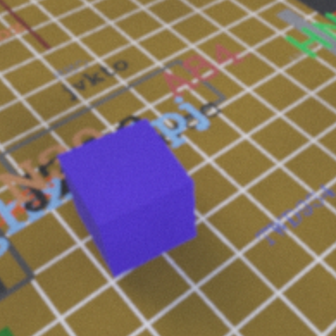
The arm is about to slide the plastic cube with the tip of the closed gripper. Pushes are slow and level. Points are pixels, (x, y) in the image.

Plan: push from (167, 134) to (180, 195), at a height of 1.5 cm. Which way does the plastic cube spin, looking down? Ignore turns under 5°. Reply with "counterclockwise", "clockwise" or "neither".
clockwise
